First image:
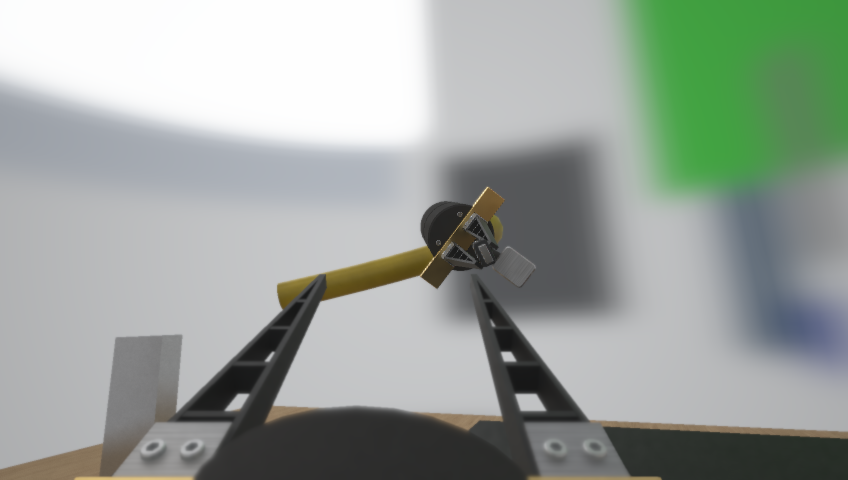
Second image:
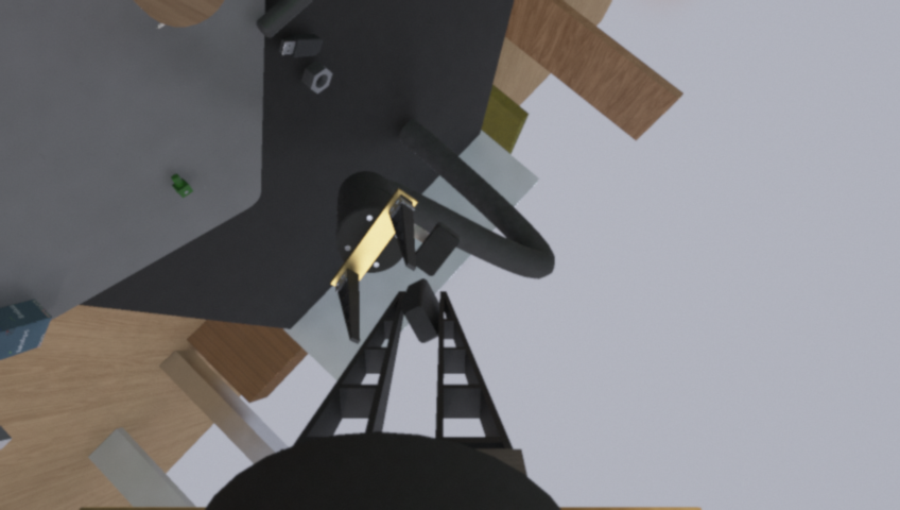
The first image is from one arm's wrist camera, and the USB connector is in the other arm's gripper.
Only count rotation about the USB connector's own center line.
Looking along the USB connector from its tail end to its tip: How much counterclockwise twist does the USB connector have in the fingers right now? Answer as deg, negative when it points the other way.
28
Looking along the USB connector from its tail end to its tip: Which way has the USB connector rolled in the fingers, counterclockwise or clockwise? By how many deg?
28° counterclockwise
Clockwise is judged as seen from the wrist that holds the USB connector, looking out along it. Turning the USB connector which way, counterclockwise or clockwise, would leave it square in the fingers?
clockwise
